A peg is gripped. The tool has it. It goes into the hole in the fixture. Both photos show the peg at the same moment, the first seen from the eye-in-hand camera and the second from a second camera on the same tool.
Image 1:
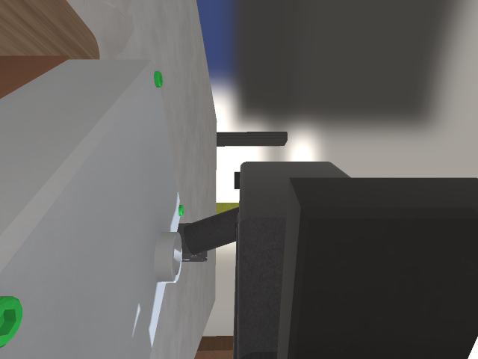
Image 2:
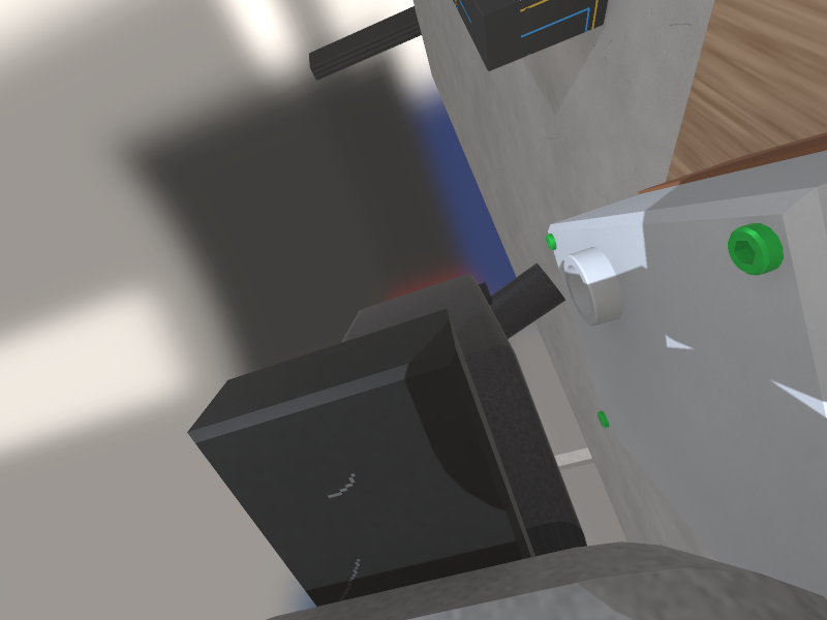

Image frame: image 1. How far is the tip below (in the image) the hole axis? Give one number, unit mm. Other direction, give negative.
-6.5
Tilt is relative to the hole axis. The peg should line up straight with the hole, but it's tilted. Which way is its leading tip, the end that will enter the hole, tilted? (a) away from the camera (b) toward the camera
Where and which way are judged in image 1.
a
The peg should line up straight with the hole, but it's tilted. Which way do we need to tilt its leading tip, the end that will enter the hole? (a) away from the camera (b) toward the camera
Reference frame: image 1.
b
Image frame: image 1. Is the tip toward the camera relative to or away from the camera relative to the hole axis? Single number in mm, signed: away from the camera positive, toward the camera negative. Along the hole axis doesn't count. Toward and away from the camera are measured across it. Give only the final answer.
8.3
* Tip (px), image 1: (190, 239)
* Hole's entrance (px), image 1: (177, 256)
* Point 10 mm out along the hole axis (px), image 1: (203, 256)
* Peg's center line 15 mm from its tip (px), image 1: (223, 228)
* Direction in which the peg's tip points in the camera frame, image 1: [-0.94, 0.34, 0.10]
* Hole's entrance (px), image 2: (578, 290)
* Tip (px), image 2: (551, 281)
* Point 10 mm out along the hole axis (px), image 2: (539, 302)
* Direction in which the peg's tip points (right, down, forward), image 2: [0.76, -0.59, -0.28]
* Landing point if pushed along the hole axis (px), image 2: (563, 277)
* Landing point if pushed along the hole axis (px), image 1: (182, 239)
